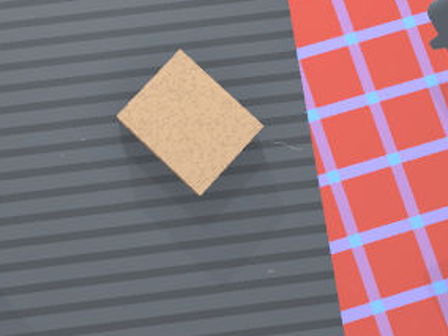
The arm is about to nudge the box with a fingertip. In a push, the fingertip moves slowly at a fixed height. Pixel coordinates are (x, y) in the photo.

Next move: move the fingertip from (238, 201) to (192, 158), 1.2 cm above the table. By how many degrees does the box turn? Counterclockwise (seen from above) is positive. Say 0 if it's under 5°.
-16
